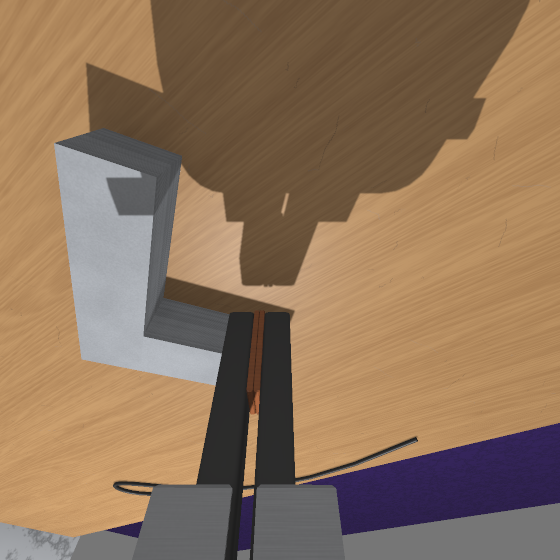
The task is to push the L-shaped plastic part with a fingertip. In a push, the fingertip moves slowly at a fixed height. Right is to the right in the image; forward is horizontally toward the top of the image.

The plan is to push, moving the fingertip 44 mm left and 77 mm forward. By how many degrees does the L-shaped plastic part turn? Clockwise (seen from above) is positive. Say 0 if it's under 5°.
-17

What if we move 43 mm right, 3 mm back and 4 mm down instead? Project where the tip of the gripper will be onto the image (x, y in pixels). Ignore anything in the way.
(345, 321)

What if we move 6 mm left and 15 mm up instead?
(245, 347)
